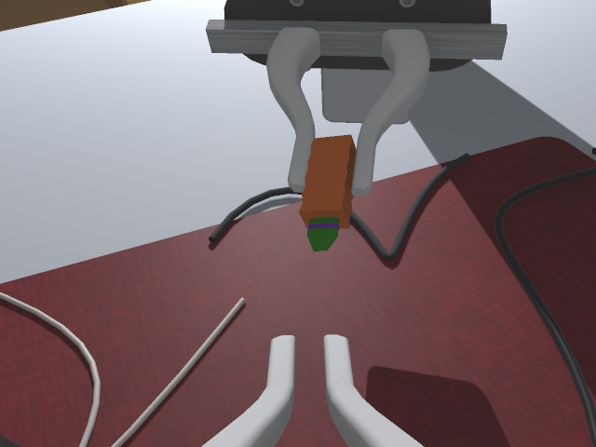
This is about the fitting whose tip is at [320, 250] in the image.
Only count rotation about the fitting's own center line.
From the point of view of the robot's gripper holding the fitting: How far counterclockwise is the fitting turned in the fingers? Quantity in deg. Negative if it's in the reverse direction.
-12

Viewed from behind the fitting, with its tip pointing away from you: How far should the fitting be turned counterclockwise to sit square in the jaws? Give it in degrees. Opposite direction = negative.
12

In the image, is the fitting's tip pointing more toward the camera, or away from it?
Toward

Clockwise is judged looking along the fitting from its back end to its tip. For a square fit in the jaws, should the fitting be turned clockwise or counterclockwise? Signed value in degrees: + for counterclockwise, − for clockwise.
12

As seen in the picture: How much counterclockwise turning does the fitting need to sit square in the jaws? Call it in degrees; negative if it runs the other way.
-12
